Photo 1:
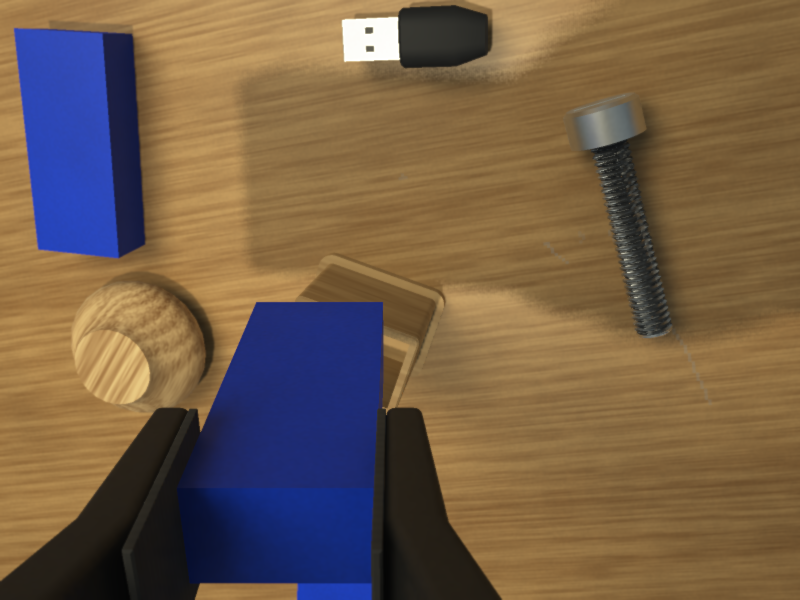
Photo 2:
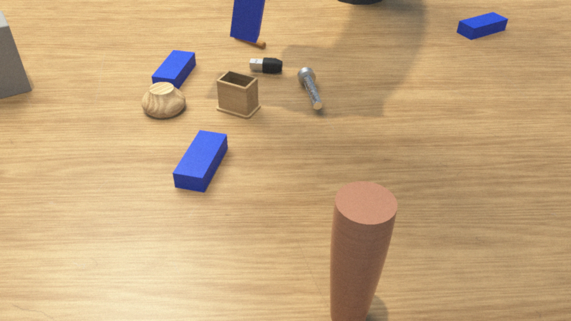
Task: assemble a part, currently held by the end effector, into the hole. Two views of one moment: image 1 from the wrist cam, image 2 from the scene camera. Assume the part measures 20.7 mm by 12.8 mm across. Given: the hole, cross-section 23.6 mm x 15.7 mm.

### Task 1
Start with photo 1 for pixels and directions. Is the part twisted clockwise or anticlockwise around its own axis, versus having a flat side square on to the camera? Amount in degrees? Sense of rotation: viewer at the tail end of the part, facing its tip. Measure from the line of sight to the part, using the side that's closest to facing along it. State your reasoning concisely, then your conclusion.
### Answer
Across its tip, its midline runs from (259, 337) to (383, 337)
Square to the camera, that would run from (259, 325) to (381, 349)
So it's rolled about 13° anticlockwise
=> 13° anticlockwise

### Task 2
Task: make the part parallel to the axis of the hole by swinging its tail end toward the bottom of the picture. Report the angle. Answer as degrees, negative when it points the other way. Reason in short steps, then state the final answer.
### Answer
Tip at (321, 337)
30 mm back along its center line: (300, 436)
If it were straight, that would be at (258, 420)
The difference has a component of 14.8 px toward the bottom of the picture
At about 6.83 px/mm, that's 14.8 / 6.83 = 2.2 mm
Its tail end leans asin(2.2 / 30) = 4° that way, so its tip points toward the top of the picture
=> -4

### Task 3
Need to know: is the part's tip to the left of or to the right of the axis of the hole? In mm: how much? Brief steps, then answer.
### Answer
Tip at (321, 337), hole at (345, 357)
Gap along the axis ≈ 29.2 mm
Pushed straight in, it lands at (360, 285)
Its miss has a component of 17.0 px to the right
Scale that way ≈ 4.74 px/mm
Offset = 17.0 / 4.74 = 3.6 mm
=> 3.6 mm right

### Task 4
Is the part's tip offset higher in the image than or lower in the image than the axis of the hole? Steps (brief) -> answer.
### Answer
Tip at (321, 337), hole at (345, 357)
Gap along the axis ≈ 29.2 mm
Pushed straight in, it lands at (360, 285)
Its miss has a component of 73.7 px toward the top of the picture
Scale that way ≈ 4.56 px/mm
Offset = 73.7 / 4.56 = 16.2 mm
=> Higher

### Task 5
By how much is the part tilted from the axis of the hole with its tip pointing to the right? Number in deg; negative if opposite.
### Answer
-10

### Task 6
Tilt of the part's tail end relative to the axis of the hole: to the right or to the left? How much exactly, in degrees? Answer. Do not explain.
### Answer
10° right

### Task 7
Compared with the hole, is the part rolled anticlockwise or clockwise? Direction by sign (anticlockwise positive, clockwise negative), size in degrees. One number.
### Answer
+17

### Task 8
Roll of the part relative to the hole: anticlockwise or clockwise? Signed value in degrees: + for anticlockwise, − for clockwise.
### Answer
+17

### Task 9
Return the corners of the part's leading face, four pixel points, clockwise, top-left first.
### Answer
(256, 302), (383, 302), (383, 371), (261, 371)

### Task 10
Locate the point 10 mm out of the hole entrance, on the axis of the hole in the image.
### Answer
(333, 377)

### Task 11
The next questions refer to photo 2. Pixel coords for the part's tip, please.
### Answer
(244, 35)

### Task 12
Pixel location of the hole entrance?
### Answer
(237, 78)

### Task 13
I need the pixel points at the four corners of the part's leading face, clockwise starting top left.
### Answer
(233, 28), (259, 34), (256, 43), (229, 36)

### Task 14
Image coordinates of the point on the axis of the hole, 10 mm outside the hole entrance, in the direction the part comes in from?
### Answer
(236, 67)

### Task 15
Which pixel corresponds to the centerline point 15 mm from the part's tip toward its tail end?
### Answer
(247, 18)

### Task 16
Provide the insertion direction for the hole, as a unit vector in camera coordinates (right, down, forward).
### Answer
[-0.01, 0.77, 0.63]

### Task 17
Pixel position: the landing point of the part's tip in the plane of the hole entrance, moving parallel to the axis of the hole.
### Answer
(246, 69)

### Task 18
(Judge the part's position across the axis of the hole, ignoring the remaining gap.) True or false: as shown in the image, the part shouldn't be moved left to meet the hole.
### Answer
False

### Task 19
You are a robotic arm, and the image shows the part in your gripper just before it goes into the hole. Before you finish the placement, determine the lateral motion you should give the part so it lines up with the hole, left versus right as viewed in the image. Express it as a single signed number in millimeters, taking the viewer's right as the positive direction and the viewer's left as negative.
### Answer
-7.4 mm
